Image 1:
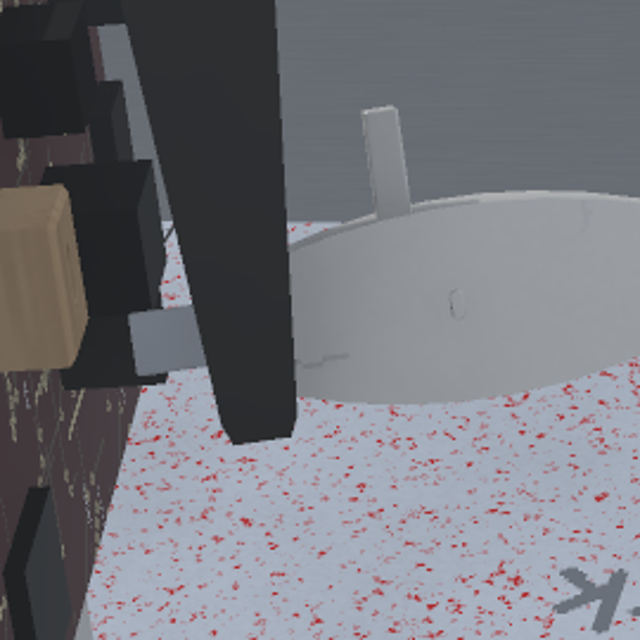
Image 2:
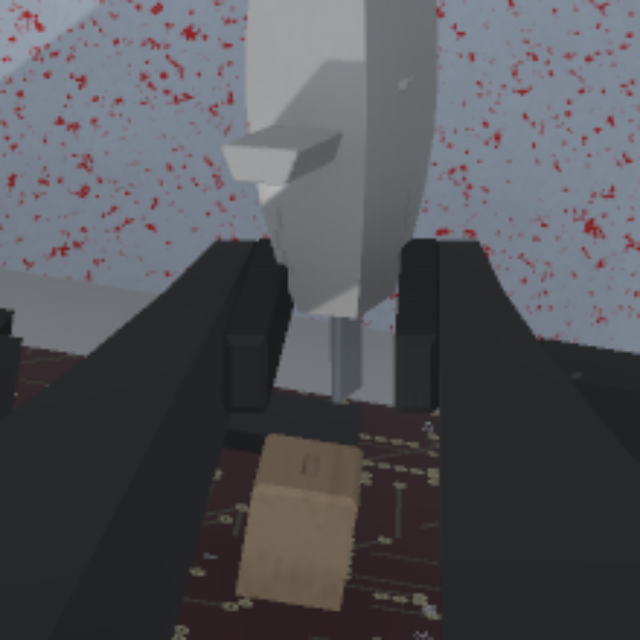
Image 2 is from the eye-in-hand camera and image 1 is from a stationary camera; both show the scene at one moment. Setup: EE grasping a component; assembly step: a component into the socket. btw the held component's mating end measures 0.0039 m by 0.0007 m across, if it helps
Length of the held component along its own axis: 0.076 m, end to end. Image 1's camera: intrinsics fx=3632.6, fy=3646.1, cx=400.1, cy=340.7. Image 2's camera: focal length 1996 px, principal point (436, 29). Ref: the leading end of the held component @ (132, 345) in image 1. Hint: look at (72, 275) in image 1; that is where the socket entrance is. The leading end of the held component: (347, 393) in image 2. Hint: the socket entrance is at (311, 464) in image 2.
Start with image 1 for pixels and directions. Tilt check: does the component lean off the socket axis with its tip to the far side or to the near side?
near side
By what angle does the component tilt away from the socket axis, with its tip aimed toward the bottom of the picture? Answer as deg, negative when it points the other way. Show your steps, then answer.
Tip at (132, 345)
30 mm back along its center line: (615, 275)
If it were straight, that would be at (622, 313)
The difference has a component of 38.5 px toward the top of the picture
At about 16.46 px/mm, that's 38.5 / 16.46 = 2.3 mm
Its tail end leans asin(2.3 / 30) = 4° that way, so its tip points toward the bottom of the picture
=> 4
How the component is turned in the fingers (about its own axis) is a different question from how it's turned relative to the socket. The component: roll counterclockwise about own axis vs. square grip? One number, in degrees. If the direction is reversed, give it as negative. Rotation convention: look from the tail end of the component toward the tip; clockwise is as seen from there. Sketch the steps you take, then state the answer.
Across its tip, its midline runs from (128, 314) to (137, 376)
Square in the fingers, that would run from (128, 317) to (137, 372)
So it's rolled about 21° clockwise
=> -21
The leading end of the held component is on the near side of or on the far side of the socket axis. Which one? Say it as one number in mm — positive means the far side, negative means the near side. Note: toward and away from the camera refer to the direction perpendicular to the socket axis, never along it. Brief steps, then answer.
Image 1: tip at (132, 345), socket at (72, 275)
Image 2: tip at (347, 393), socket at (311, 464)
Let g be the gap along the axis, d the offset away from image 1's camera, and s the offset downward in image 1
s ≈ 4.5 mm
In image 1 it looks 3.4 mm out along the axis: 0.98 g + 0.19 d = 3.4
In image 2 it looks 1.5 mm across the axis (right is positive): -0.89 d + 0.45 s = 1.5
Solving: g = 3.4 mm, d = 0.6 mm
=> 0.6
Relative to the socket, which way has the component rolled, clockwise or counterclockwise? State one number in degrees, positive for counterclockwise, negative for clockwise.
-21
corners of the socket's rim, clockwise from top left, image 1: (68, 242), (78, 301), (75, 308), (66, 248)
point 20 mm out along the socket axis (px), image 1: (396, 253)
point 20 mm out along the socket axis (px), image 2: (364, 145)
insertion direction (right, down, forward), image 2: [-0.17, 0.98, 0.13]
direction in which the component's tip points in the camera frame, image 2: [0.00, 0.99, 0.14]
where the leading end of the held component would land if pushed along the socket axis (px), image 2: (338, 444)
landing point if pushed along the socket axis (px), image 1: (78, 348)
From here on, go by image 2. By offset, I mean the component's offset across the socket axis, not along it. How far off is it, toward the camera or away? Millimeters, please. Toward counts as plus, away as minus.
-4.3 mm
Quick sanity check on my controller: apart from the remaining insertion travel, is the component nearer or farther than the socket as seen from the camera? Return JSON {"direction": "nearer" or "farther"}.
{"direction": "farther"}
